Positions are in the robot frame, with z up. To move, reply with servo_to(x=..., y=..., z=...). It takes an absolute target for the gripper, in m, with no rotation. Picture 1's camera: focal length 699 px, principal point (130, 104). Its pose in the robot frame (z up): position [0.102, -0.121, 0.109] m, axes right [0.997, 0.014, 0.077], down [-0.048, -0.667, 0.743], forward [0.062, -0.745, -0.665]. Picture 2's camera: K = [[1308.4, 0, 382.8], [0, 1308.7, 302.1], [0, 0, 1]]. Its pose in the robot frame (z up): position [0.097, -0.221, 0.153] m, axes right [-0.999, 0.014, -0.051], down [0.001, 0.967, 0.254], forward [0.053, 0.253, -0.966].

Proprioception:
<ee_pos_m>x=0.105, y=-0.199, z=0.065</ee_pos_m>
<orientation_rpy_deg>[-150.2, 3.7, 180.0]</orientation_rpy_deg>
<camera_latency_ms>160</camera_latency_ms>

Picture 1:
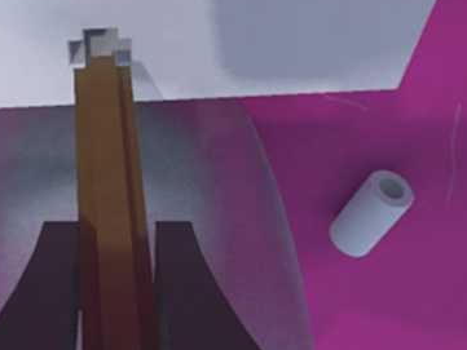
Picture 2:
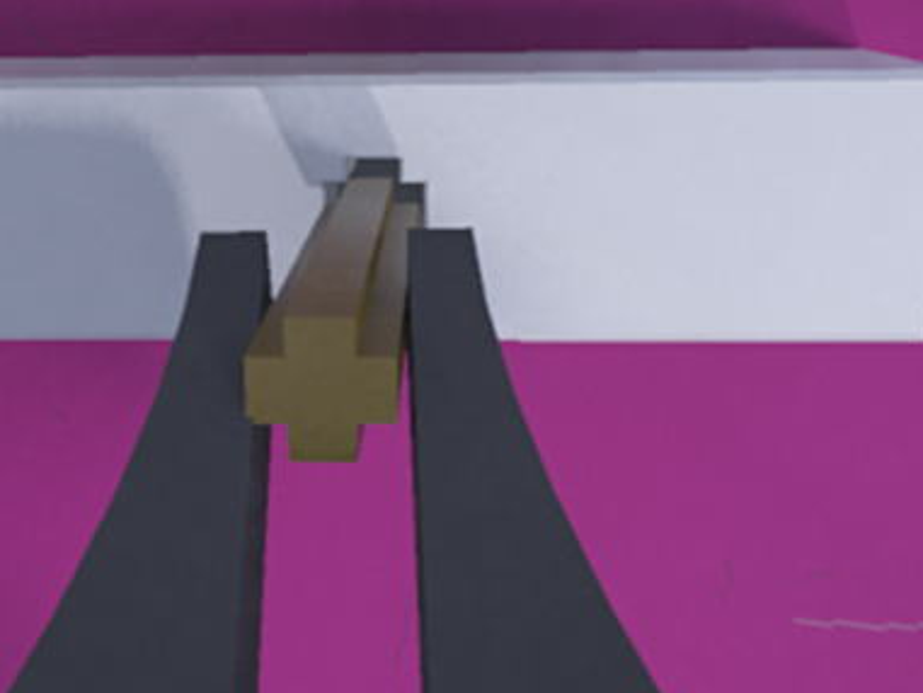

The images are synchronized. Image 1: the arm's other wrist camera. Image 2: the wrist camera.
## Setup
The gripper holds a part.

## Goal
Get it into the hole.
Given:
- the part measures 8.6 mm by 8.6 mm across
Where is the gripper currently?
x=0.105, y=-0.199, z=0.065

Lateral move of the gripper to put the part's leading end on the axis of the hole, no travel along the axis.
servo_to(x=0.105, y=-0.199, z=0.065)
